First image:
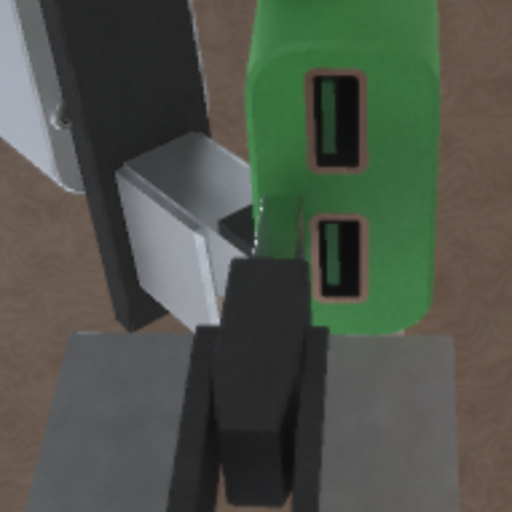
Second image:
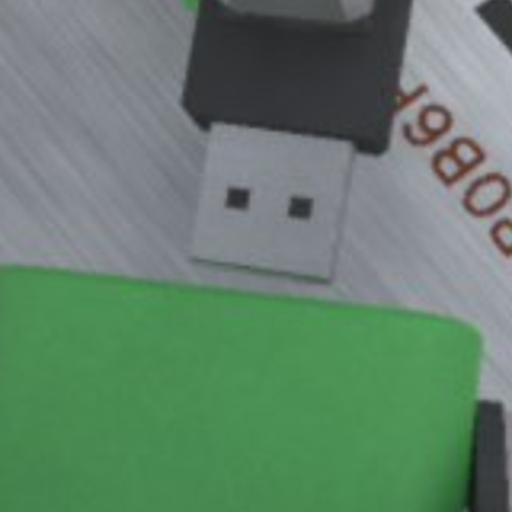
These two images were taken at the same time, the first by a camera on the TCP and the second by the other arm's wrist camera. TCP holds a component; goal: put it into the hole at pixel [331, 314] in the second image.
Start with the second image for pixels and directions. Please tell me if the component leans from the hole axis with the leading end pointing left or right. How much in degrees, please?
Left, 2 deg
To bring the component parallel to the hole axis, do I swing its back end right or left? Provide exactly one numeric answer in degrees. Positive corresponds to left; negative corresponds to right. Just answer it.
2
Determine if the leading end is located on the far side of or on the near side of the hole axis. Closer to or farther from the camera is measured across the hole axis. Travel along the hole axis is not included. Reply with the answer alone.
Near side
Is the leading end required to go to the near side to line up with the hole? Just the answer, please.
No
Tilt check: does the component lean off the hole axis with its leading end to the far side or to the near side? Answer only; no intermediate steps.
Far side
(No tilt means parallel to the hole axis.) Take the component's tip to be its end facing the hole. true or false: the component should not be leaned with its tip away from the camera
true
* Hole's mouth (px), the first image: (339, 259)
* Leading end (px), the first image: (284, 233)
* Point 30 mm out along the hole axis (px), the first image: (329, 460)
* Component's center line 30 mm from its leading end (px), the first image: (255, 444)
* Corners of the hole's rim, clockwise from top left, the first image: (317, 219), (360, 219), (360, 297), (320, 297)
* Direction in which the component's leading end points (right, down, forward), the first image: [0.04, -0.68, 0.73]
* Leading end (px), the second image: (261, 274)
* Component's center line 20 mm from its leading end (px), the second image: (300, 43)
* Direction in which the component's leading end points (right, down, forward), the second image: [-0.16, 0.98, -0.12]
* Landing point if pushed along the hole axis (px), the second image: (258, 296)
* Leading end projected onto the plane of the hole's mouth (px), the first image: (285, 223)
